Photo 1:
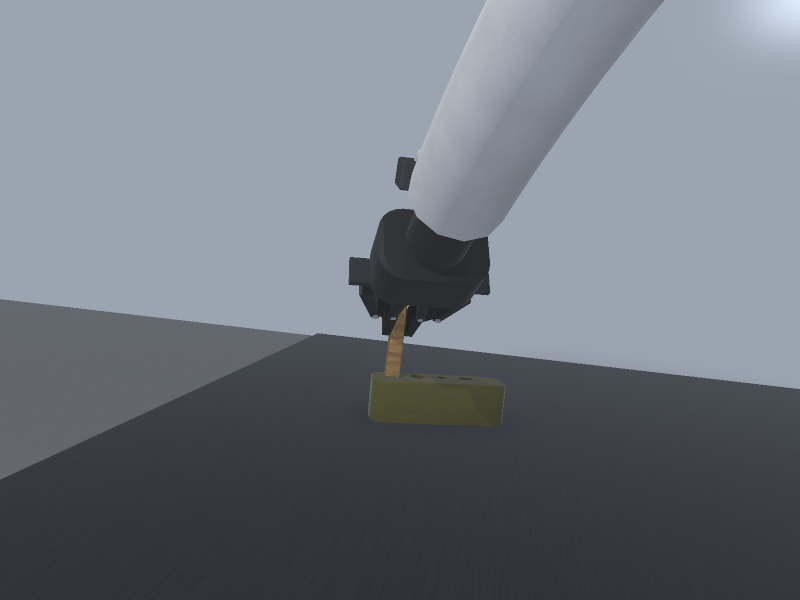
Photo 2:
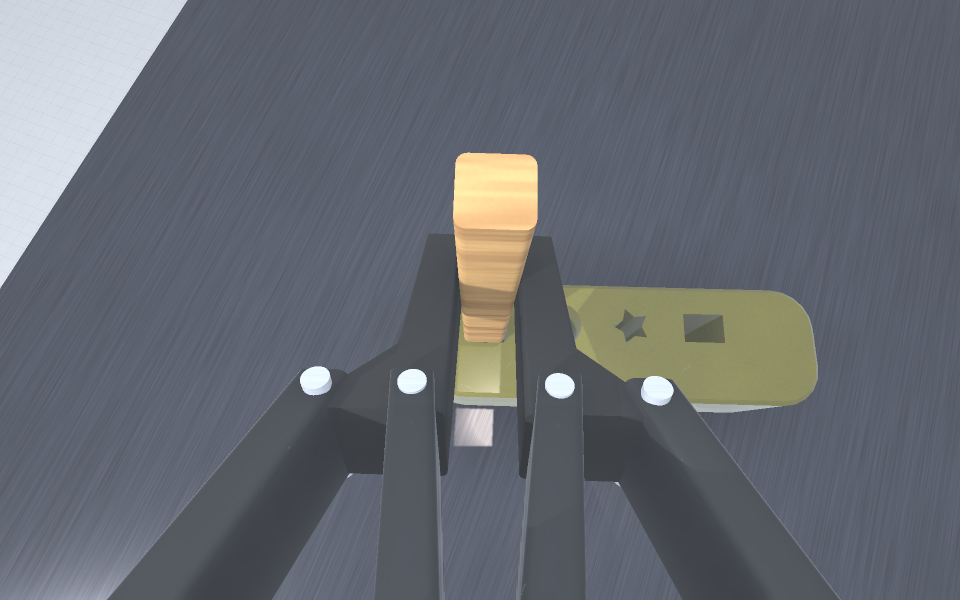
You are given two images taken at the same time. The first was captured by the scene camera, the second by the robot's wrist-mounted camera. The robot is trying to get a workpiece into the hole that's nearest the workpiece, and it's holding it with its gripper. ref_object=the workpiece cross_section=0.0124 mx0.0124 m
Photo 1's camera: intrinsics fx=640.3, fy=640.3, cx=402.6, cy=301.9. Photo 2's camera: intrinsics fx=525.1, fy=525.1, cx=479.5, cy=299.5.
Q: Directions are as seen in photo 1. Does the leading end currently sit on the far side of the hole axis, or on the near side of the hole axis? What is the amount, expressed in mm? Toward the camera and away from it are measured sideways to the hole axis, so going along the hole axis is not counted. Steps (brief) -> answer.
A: Photo 1: leading end at [392, 374], hole at [393, 375]
Photo 2: leading end at [484, 322], hole at [487, 322]
Let g be the gap along the axis, d the offset away from photo 1's camera, and s the offset to the right in photo 1
s ≈ -0.9 mm
In photo 1 it looks 0.2 mm out along the axis: 0.98 g + 0.22 d = 0.2
In photo 2 it looks -0.1 mm out along the axis: 0.22 g + 0.96 d - 0.17 s = -0.1
Solving: g = 0.3 mm, d = -0.3 mm
Answer: 0.3 mm to the near side
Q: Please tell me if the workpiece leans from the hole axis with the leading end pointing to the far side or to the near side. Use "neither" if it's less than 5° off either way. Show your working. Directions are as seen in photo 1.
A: If it were straight, the workpiece would be seen about 78° from end-on
It's seen about 78° from end-on
Its tail end leans 78 - 78 = 0°
Answer: neither
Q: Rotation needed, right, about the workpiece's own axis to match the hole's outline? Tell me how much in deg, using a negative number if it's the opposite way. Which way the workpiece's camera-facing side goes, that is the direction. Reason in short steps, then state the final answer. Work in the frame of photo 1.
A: Across its leading end, its midline runs from [385, 374] to [398, 375]
Matched to the hole, that would run from [385, 374] to [398, 375]
So it's rolled about 0°
Answer: 0
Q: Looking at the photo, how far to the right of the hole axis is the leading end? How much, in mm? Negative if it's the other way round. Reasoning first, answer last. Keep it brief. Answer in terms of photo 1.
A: Leading end at [392, 374], hole at [393, 375]
Gap along the axis ≈ 0.3 mm
Pushed straight in, it lands at [392, 375]
Its miss has a component of 1.0 px left
Scale that way ≈ 1.12 px/mm
Offset = 1.0 / 1.12 = 0.9 mm
Answer: -0.9
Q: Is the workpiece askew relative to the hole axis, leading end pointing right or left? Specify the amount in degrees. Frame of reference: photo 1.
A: 1° left
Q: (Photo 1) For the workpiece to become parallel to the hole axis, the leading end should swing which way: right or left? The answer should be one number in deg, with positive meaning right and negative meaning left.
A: 1
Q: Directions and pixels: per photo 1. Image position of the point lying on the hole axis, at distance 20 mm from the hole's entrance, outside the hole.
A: [394, 353]
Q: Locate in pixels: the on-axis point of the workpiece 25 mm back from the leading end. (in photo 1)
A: [394, 347]
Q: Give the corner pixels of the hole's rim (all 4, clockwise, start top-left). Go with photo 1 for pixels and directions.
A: [385, 373], [398, 374], [401, 377], [387, 376]
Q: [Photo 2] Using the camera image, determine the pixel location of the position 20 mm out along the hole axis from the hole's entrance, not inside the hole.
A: [487, 306]
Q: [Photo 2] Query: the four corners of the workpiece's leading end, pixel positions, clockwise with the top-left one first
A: [465, 302], [504, 303], [504, 342], [463, 341]
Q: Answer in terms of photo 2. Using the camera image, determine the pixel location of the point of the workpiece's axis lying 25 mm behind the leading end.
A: [486, 301]
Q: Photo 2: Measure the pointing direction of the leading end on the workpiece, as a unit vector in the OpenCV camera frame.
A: [-0.01, 0.26, 0.96]
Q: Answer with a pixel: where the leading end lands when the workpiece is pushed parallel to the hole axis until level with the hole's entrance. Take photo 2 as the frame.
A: [484, 322]
